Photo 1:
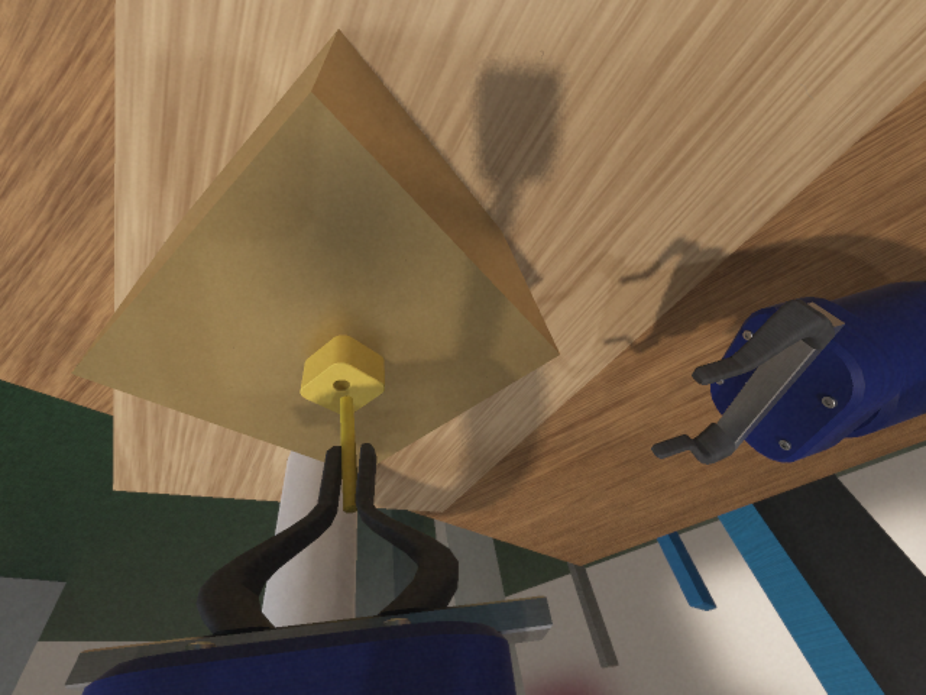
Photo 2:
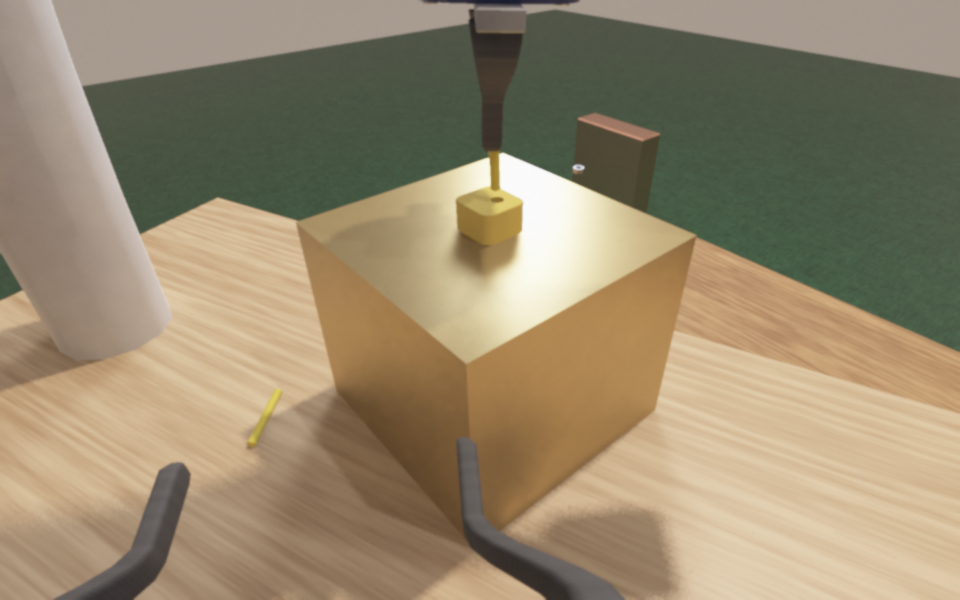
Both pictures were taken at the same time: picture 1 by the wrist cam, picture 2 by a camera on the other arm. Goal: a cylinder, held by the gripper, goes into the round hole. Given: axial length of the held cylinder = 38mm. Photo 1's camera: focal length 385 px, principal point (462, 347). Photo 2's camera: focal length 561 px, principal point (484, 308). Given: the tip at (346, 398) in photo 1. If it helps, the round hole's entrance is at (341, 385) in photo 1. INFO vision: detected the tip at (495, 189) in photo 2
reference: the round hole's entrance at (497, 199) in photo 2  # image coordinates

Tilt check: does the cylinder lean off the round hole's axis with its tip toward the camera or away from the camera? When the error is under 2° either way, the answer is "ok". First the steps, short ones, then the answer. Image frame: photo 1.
Tip at (346, 398)
30 mm back along its center line: (350, 482)
If it were straight, that would be at (341, 481)
The difference has a component of 0.8 px away from the camera
At about 1.67 px/mm, that's 0.8 / 1.67 = 0.5 mm
Its tail end leans asin(0.5 / 30) = 1° that way, so its tip points toward the camera
So: ok

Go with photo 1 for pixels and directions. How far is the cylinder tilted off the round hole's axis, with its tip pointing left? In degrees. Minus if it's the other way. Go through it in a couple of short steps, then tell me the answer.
Tip at (346, 398)
30 mm back along its center line: (350, 482)
If it were straight, that would be at (341, 481)
The difference has a component of 8.4 px right
At about 3.63 px/mm, that's 8.4 / 3.63 = 2.3 mm
Its tail end leans asin(2.3 / 30) = 4° that way, so its tip points left
So: 4
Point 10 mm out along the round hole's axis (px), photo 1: (340, 408)
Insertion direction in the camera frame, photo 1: [-0.17, -0.70, 0.69]
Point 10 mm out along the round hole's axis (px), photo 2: (497, 177)
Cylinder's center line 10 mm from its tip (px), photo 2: (494, 167)
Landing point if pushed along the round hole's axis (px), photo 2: (495, 201)
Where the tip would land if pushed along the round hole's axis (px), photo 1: (347, 386)
